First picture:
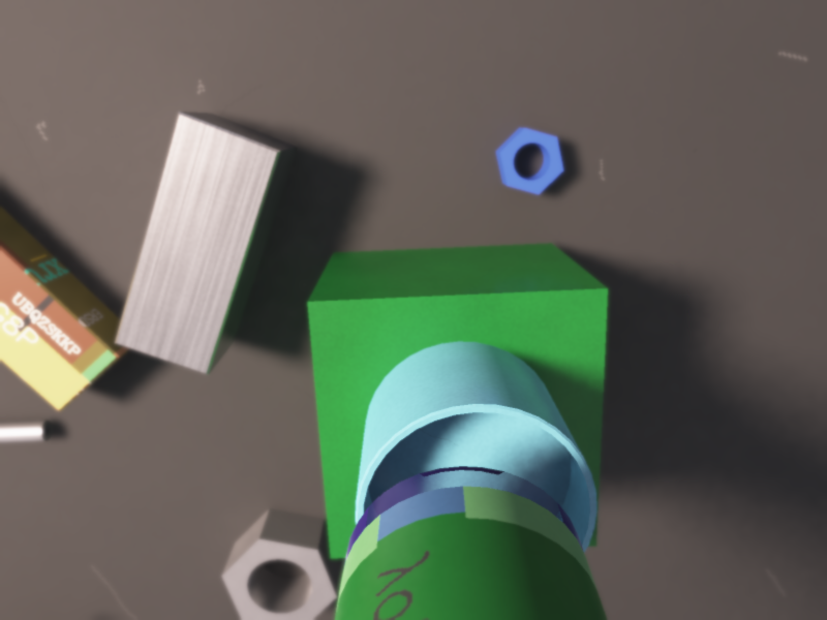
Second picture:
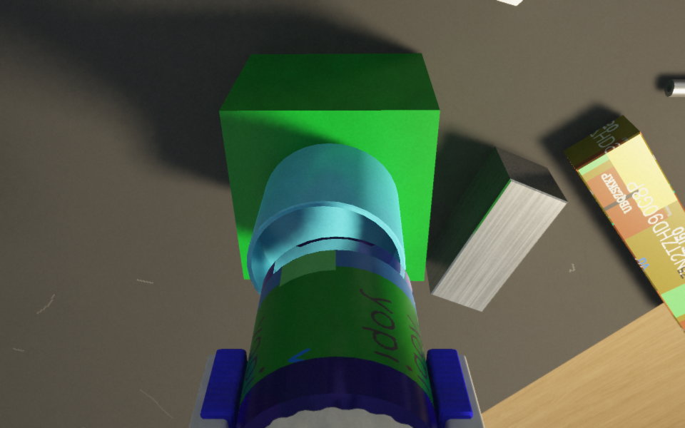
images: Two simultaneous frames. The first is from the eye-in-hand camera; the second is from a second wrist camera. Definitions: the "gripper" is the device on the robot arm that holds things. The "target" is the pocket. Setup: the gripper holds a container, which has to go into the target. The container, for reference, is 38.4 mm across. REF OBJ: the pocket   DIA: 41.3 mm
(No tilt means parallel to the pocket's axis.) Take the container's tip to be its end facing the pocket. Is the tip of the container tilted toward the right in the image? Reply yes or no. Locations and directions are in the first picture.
yes
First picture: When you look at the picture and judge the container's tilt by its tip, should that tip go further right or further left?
The tip should go further left.
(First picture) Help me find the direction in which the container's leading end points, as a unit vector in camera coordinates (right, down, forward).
[0.02, -0.31, 0.95]
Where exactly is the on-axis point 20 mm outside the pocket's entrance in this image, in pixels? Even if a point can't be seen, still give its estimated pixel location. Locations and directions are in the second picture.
(321, 320)
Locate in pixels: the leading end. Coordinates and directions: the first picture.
(463, 561)
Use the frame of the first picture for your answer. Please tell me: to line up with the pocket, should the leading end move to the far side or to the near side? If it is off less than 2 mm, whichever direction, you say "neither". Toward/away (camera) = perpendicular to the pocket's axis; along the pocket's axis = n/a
neither
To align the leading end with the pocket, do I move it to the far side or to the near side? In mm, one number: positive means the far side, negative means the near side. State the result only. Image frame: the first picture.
0
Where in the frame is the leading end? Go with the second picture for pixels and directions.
(336, 294)
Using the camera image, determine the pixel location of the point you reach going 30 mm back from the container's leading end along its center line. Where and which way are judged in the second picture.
(336, 386)
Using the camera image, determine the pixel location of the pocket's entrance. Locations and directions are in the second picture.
(325, 269)
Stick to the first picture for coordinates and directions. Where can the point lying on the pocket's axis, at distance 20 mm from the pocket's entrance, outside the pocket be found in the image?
(491, 593)
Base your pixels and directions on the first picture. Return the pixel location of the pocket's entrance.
(476, 516)
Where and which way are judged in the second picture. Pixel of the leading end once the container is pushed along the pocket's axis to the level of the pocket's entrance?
(338, 266)
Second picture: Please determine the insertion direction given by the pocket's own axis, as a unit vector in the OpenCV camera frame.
[0.04, -0.55, 0.83]
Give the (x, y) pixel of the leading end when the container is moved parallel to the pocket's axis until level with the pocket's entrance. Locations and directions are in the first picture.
(457, 521)
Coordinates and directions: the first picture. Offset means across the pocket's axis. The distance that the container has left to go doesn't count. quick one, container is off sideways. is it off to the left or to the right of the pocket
to the left
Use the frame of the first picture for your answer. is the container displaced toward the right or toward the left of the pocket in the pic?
toward the left
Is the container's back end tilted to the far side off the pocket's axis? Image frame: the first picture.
Yes
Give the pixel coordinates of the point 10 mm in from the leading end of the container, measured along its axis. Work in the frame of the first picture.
(466, 606)
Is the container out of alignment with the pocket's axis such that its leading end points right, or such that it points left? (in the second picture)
Left
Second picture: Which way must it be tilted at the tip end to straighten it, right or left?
right
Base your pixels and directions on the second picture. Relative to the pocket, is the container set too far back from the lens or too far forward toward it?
Too far forward toward the lens, 1 mm.
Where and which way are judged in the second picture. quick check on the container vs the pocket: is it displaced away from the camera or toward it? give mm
toward the camera, 1 mm
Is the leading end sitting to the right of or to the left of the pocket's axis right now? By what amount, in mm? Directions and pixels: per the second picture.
Right, 3 mm
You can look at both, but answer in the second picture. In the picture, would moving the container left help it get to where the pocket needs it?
Yes
